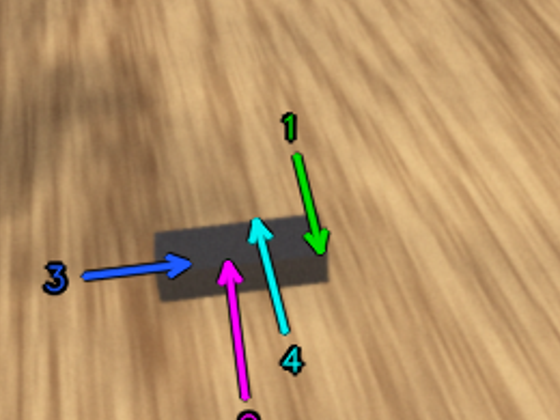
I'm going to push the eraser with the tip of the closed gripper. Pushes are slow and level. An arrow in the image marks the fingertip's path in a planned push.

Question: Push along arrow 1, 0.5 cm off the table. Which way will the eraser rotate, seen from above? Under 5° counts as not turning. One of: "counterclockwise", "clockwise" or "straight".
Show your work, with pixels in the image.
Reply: The push goes from (297, 156) to (320, 250).
In the image, it goes mostly down.
The center of mass is at (240, 257).
The push's line passes right of the center of mass.
Pushing down, right of the center of mass, turns it clockwise.
Answer: clockwise
